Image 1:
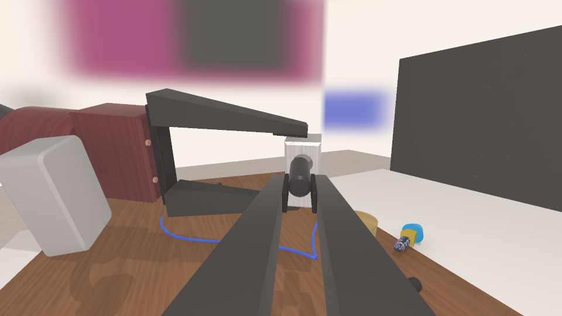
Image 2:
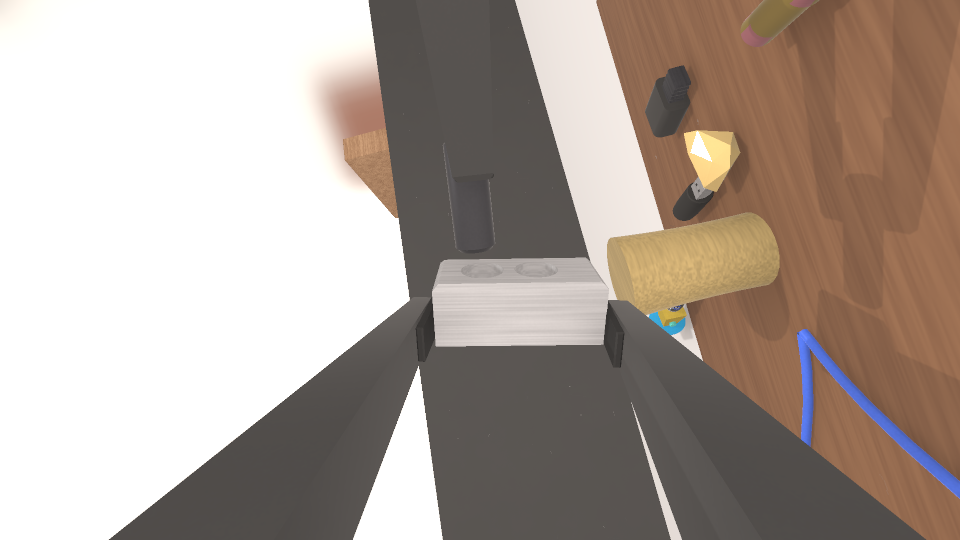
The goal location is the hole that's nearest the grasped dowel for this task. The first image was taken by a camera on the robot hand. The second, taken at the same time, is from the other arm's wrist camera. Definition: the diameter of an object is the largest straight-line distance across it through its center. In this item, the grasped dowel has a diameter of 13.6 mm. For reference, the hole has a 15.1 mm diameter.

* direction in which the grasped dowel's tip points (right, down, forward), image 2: [0.11, 0.96, 0.27]
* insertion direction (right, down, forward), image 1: [0.17, -0.40, 0.90]
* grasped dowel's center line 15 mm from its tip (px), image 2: (471, 205)

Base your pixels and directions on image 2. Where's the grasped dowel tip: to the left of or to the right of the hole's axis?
left

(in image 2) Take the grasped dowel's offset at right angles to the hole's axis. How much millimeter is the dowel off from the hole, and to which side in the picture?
2.0 mm to the left
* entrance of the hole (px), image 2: (482, 269)
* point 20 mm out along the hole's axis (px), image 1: (300, 175)
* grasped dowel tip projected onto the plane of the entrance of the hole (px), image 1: (300, 160)

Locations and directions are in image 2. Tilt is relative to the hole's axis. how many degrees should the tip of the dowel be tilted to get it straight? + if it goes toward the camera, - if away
-6°

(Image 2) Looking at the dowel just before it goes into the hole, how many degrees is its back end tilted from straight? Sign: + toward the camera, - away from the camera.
-6°
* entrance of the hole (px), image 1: (302, 163)

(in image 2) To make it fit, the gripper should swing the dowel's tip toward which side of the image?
Left

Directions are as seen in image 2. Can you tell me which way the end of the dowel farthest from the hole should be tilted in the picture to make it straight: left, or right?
Right

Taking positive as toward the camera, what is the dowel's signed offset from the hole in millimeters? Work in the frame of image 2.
+1.4 mm

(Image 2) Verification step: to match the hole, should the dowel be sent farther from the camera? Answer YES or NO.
YES
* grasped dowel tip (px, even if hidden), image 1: (299, 165)
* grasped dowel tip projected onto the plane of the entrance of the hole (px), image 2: (476, 271)
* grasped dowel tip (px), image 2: (475, 249)
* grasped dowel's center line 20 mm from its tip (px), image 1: (299, 176)
